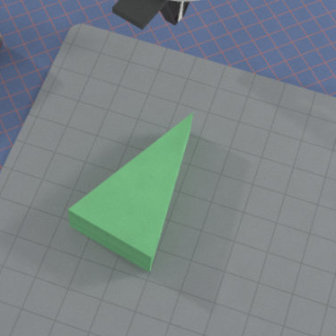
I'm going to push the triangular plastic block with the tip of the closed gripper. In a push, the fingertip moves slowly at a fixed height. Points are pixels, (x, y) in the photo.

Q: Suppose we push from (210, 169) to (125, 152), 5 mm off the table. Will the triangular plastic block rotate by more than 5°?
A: Yes
